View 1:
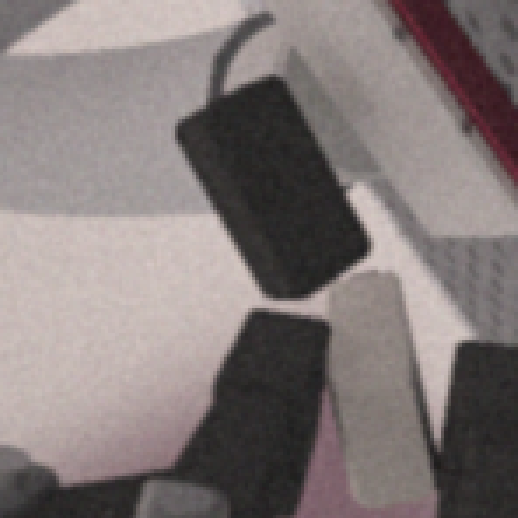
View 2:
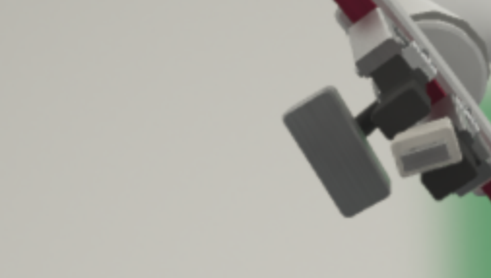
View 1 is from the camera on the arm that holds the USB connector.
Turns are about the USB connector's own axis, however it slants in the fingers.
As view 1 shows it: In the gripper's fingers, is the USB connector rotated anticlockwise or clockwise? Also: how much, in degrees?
anticlockwise, 19°
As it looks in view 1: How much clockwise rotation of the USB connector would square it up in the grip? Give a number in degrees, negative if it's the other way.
19
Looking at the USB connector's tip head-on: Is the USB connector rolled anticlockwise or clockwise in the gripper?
clockwise
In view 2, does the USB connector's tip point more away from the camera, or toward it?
toward
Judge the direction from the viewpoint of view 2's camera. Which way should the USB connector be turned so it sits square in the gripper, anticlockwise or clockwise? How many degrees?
anticlockwise, 19°
